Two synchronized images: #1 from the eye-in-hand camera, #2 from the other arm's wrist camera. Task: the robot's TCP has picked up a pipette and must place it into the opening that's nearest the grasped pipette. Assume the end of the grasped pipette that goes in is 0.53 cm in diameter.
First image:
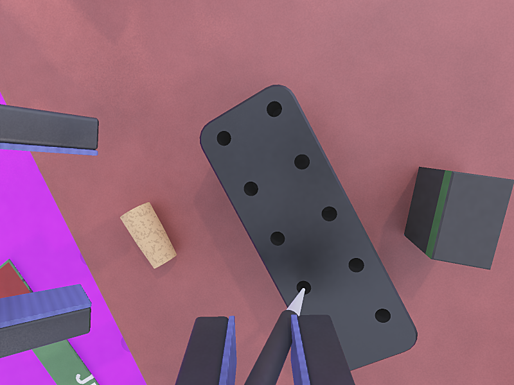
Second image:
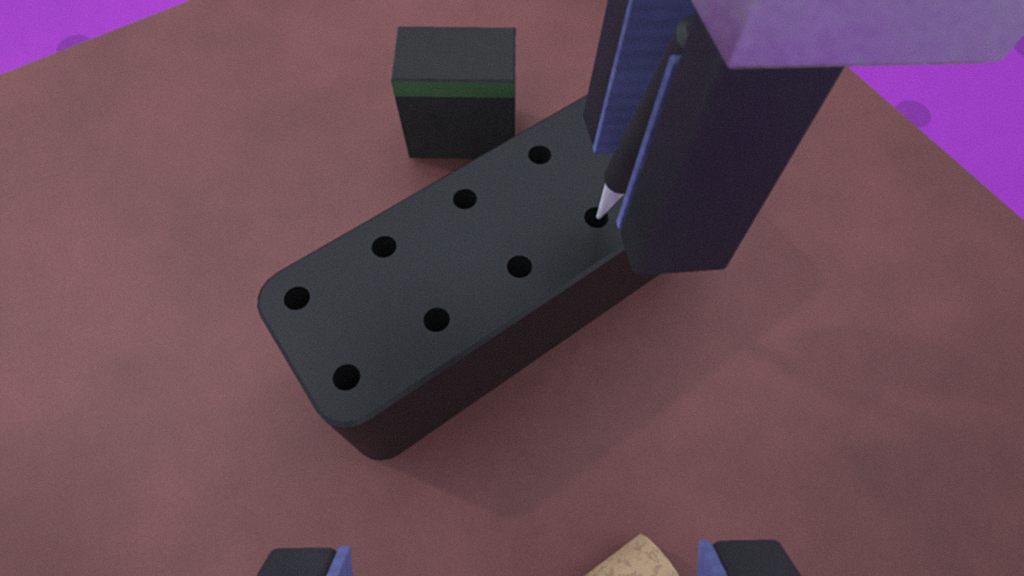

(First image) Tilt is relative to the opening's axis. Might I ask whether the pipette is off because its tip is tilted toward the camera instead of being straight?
Yes
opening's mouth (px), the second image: (596, 217)
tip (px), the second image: (598, 216)
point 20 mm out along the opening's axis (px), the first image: (302, 314)
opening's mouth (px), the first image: (303, 287)
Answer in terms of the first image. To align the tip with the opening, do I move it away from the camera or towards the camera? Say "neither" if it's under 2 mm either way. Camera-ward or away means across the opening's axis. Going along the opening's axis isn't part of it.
neither
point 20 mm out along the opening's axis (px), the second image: (608, 166)
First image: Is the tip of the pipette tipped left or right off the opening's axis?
right
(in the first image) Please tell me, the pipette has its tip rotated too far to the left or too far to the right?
Too far to the right.
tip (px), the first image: (303, 289)
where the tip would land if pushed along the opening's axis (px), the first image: (303, 288)
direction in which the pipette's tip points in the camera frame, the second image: [-0.07, 0.25, 0.96]
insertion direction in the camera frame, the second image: [0.00, 0.43, 0.90]
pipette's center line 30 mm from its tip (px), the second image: (631, 158)
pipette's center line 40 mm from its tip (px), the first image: (272, 357)
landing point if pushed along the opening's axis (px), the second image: (598, 217)
